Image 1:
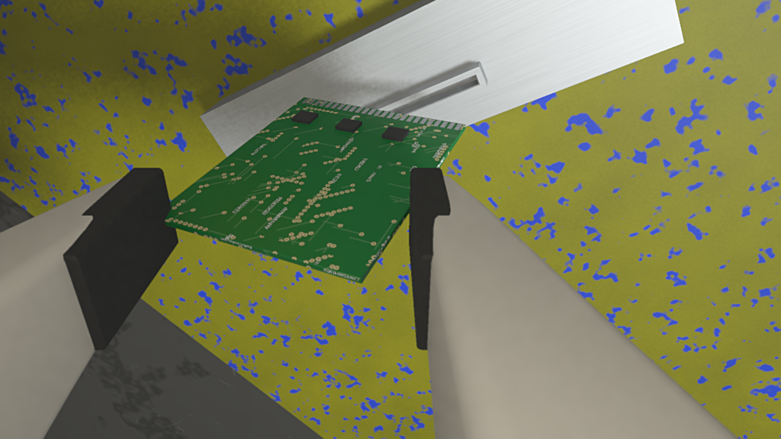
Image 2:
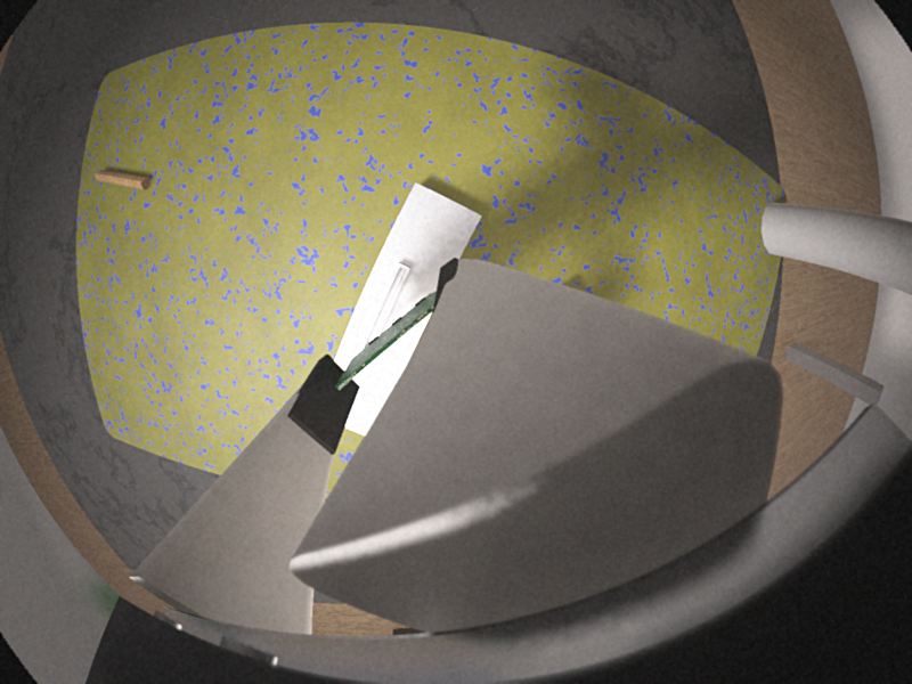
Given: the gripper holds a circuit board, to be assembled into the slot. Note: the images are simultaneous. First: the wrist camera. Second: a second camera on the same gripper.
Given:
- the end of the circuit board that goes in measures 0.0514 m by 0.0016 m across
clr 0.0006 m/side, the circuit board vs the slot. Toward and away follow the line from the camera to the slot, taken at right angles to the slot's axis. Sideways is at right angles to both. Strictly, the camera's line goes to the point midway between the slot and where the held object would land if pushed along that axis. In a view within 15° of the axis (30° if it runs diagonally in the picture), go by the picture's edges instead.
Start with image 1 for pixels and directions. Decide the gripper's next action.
Tilt the circuit board's back end 10° to the right and 11° nearer to the camera, pivoting on its leading end. Twist it 26° anticlockwise, as seen from its back end. Move the circuit board 5.5 mm to the right and 4.7 mm further from the camera. Then guide it straight in.
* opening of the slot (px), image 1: (400, 111)
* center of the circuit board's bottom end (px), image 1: (380, 112)
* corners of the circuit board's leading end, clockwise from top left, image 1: (305, 97), (463, 123), (463, 128), (306, 101)
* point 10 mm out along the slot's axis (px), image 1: (395, 123)
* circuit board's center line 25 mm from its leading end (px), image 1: (339, 153)
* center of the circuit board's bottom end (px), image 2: (391, 327)
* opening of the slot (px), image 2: (382, 312)
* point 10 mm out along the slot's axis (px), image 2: (380, 316)
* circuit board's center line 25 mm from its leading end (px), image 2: (393, 329)
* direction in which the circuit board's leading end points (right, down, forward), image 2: [-0.23, -0.09, 0.97]
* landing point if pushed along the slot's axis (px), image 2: (394, 318)
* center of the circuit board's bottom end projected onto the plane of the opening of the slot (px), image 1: (391, 91)
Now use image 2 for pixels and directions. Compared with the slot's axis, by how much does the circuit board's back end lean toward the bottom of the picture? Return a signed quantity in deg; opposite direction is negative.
-13
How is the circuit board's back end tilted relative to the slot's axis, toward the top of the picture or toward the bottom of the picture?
up
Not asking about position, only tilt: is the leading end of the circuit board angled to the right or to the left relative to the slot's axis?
left
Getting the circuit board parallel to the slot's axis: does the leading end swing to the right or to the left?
right
